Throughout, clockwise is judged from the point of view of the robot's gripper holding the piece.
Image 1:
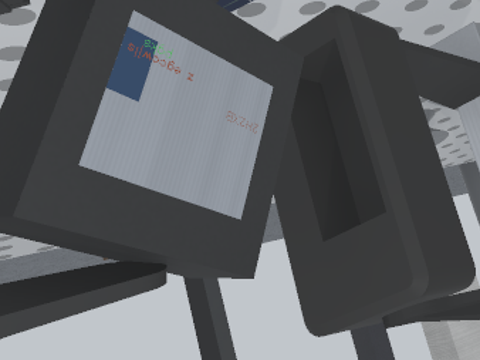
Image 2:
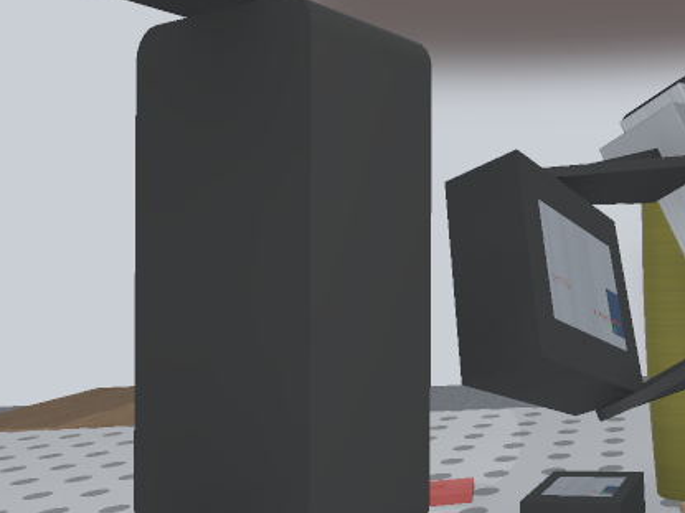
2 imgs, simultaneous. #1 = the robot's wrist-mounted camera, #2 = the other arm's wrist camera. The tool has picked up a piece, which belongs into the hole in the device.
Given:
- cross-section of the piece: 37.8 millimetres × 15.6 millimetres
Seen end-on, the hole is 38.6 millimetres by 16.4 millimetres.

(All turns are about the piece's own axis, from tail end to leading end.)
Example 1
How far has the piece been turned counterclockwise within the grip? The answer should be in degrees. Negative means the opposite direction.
8
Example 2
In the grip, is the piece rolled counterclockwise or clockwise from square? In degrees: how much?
8 degrees counterclockwise
